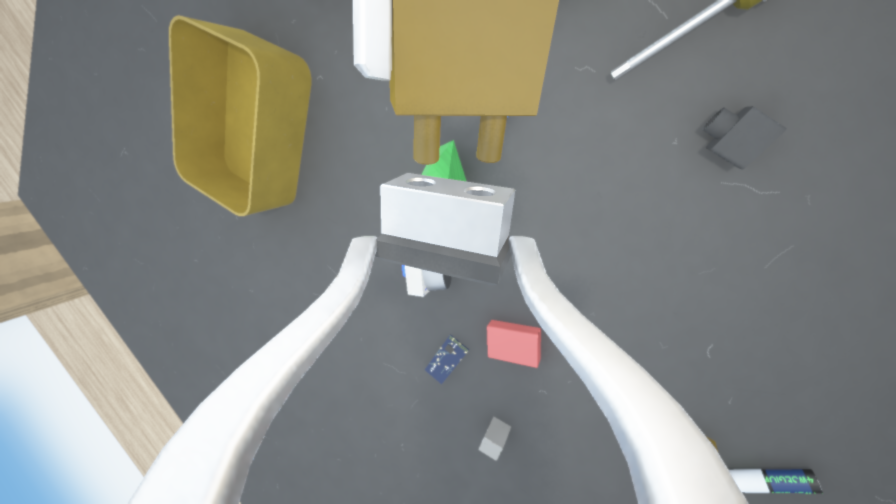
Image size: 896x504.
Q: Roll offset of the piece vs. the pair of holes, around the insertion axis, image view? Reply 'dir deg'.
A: ccw 32.9

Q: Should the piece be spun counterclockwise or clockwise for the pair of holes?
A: Clockwise

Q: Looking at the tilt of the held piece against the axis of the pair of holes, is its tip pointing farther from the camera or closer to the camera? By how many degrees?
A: Farther, 9.0°

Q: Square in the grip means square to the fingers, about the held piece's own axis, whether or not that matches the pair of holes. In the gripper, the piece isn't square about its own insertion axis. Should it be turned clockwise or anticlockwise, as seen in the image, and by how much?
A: anticlockwise, 22.2°

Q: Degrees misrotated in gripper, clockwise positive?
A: +22.2°

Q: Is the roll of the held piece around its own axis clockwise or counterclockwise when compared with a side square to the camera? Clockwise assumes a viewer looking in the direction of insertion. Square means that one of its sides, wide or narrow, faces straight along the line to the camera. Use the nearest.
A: Counterclockwise
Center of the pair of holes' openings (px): [449, 186]
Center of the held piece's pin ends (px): [457, 160]
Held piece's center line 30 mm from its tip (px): [467, 35]
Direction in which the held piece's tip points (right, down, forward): [-0.06, 0.82, 0.57]
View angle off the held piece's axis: 69.7°

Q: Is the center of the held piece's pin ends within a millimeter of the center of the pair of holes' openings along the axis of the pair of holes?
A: No
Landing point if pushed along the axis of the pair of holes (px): [456, 185]
